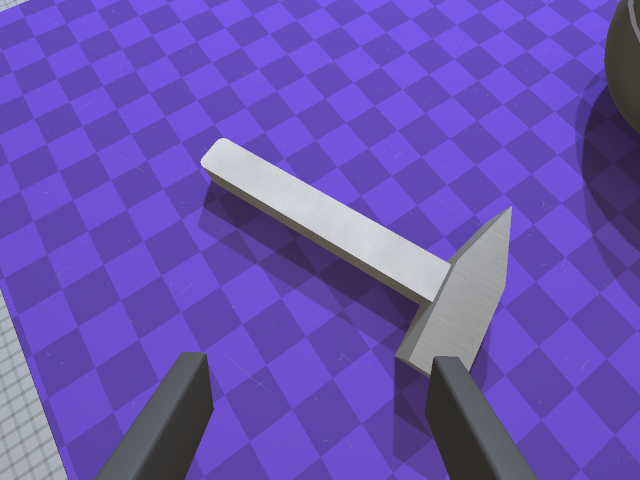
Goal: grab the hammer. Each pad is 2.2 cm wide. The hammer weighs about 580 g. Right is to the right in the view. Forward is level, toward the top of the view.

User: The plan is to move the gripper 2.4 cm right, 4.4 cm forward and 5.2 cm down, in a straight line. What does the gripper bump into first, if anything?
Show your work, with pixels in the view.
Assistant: Path of the gripper's tip: (319, 381) to (366, 270)
Height above the table: 9.1 cm to 3.8 cm
Nothing is in the way.
Answer: Nothing
